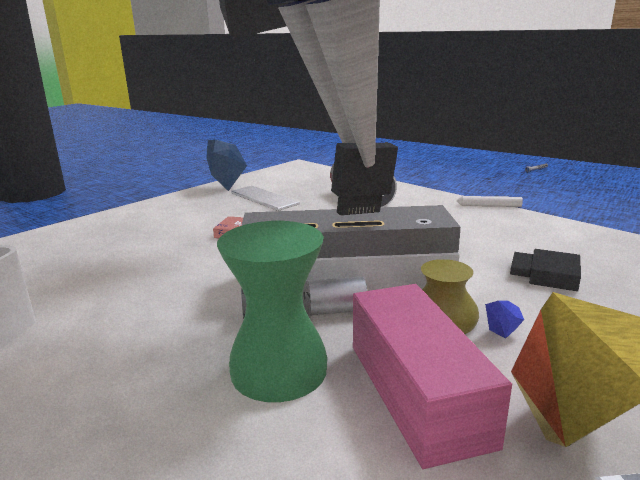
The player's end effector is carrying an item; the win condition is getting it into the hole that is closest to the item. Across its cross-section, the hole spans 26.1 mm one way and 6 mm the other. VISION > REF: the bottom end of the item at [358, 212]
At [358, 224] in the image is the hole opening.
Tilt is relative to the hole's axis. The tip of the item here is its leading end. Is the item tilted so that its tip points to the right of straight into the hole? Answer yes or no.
no

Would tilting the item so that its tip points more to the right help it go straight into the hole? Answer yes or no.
yes

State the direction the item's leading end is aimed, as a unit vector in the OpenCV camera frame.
[-0.10, 0.90, 0.42]

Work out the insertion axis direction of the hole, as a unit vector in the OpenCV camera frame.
[0.02, 0.92, 0.39]

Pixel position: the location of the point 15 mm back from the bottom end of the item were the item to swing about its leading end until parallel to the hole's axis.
[358, 185]

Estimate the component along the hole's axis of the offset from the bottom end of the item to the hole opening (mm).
7.1

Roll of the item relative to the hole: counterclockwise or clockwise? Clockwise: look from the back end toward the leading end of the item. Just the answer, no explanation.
Counterclockwise

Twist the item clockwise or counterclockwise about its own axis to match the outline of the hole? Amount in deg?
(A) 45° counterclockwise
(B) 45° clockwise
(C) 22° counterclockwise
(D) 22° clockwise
D

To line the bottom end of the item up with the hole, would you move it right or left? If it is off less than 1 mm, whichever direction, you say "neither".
neither

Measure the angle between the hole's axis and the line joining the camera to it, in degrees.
69
